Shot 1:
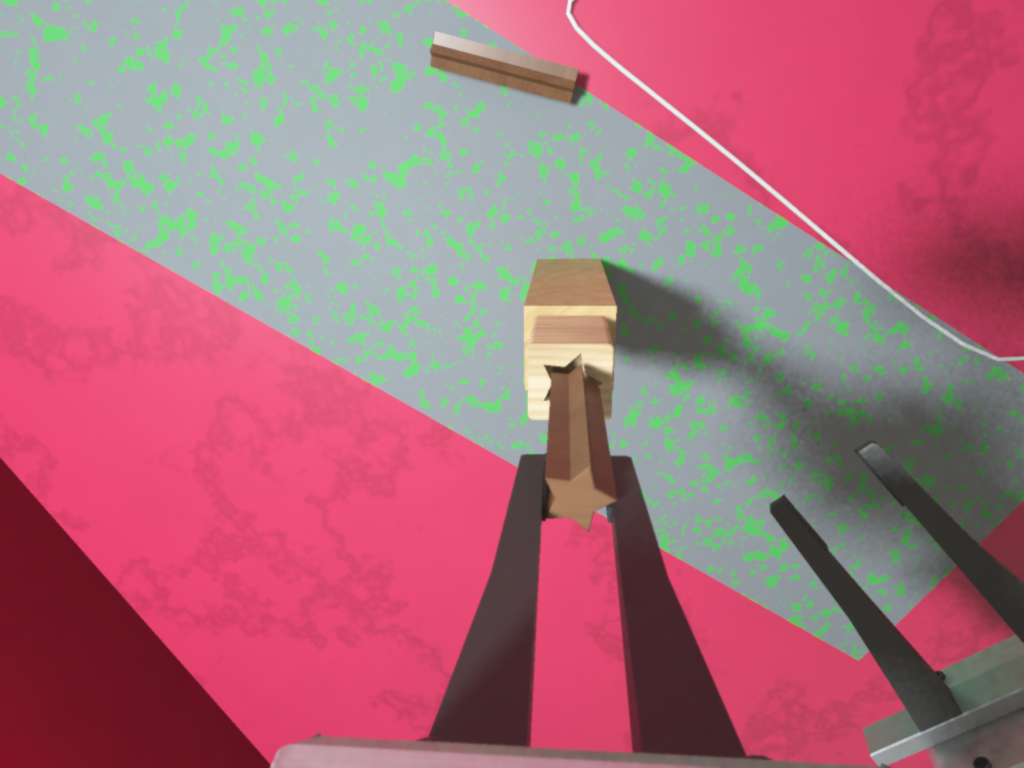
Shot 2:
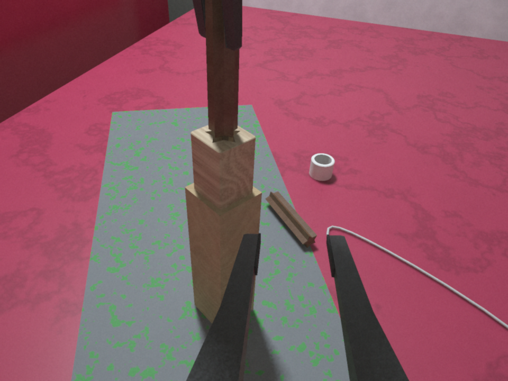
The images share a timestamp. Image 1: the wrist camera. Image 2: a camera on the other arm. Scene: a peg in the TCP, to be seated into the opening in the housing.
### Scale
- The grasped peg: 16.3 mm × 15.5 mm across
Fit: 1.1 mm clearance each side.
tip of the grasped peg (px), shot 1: [572, 387]
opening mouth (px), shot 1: [570, 383]
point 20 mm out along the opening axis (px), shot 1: [570, 405]
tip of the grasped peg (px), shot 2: [223, 131]
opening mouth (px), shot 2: [223, 134]
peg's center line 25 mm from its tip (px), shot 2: [223, 89]
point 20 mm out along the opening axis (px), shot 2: [222, 101]
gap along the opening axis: 2.4 mm
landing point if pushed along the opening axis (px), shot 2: [223, 135]
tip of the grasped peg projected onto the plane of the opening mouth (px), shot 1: [572, 384]

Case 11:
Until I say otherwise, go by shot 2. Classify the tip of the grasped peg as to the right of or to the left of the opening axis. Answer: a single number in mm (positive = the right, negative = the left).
+0.1

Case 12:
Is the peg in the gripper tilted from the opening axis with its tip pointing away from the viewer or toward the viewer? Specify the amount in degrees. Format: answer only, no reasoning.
0.1 degrees away
